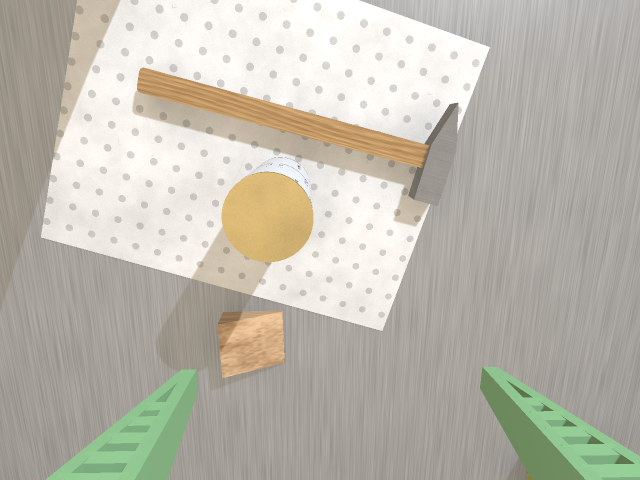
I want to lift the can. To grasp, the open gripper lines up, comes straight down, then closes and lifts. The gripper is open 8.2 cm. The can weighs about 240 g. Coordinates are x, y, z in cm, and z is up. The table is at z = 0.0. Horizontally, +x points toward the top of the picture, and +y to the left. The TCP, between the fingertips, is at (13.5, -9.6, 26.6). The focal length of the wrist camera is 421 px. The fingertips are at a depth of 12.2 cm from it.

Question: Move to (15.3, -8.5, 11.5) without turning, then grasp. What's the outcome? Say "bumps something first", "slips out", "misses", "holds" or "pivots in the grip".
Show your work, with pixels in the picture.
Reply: Open fingertips: (239, 215) and (370, 215)
Their height above the table: 11.5 cm
Way in: a finger hits the can at (234, 227).
Answer: bumps something first
